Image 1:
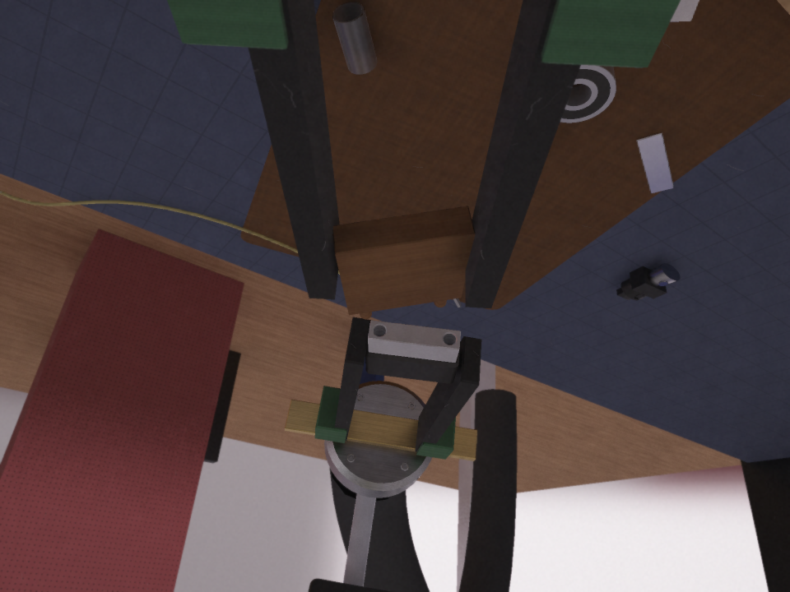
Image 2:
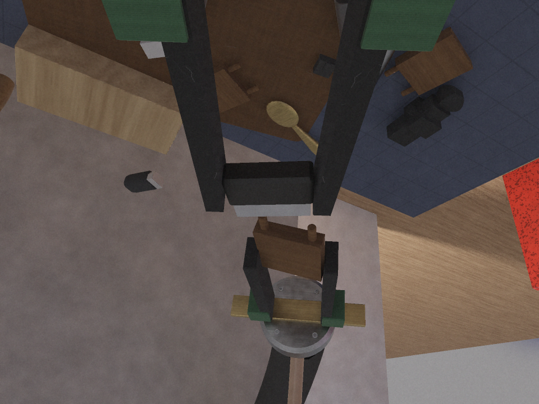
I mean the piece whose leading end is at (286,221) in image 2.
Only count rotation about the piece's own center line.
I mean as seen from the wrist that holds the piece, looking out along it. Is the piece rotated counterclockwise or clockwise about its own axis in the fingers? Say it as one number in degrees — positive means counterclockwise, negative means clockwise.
+12
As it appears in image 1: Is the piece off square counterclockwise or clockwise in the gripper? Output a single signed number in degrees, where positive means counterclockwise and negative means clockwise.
+12
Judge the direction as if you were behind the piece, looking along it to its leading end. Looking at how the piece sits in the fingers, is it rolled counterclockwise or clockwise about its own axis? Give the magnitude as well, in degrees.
counterclockwise, 12°
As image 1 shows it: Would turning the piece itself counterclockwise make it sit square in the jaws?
no
